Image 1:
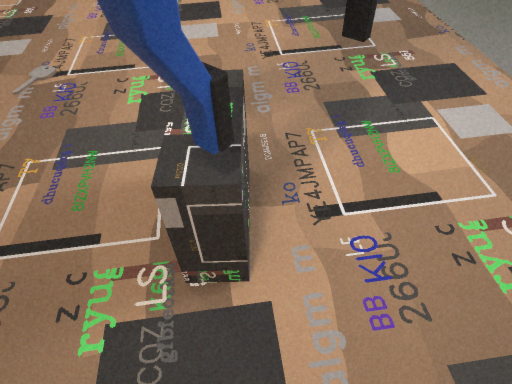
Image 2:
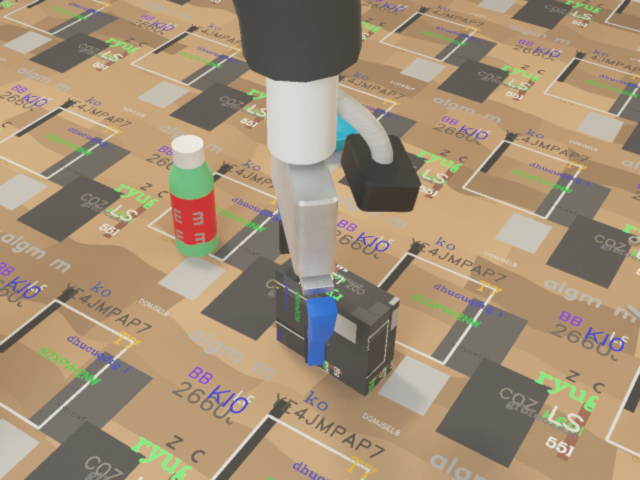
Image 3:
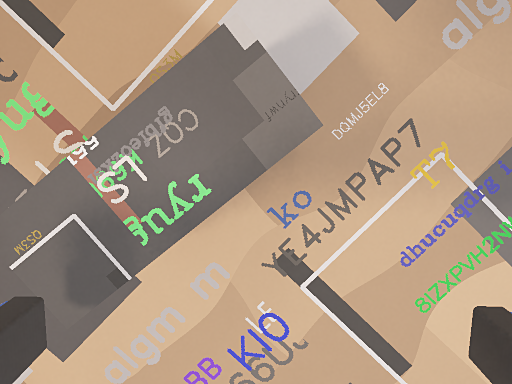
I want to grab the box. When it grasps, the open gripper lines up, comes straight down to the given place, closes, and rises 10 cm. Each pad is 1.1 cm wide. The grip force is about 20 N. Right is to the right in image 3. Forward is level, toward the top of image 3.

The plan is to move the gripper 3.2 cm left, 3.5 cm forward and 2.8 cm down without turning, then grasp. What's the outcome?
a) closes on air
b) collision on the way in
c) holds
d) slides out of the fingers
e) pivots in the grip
c
